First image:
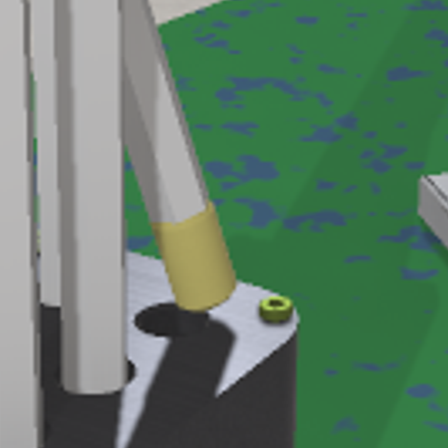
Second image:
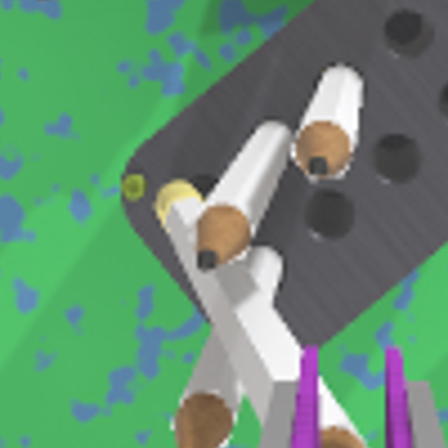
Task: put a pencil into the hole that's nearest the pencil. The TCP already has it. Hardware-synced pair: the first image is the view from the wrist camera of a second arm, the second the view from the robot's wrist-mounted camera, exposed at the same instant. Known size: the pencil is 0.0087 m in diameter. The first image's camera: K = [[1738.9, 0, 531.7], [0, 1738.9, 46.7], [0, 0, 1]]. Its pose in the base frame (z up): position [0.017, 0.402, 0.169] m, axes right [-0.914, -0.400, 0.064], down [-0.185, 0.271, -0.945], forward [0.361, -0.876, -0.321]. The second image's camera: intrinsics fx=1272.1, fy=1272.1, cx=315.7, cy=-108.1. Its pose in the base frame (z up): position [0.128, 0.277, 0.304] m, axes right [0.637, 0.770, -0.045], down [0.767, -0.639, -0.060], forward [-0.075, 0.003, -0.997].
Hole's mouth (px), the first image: (172, 319)
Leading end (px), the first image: (208, 297)
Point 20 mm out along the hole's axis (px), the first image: (172, 186)
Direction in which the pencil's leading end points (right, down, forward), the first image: [0.19, 0.89, 0.41]
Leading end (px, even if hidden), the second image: (177, 203)
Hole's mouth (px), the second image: (204, 201)
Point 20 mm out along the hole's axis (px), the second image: (190, 221)
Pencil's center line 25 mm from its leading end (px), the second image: (194, 232)
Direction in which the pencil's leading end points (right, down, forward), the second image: [-0.22, 0.03, 0.97]
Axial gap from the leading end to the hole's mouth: 2.6 mm
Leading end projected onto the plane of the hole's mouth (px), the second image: (179, 200)
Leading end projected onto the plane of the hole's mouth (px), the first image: (208, 314)

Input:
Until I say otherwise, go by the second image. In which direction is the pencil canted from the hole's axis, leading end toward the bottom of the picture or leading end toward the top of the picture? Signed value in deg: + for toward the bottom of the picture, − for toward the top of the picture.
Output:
-1

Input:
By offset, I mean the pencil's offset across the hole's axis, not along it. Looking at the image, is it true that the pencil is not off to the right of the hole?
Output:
Yes

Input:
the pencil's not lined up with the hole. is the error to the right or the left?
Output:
to the left
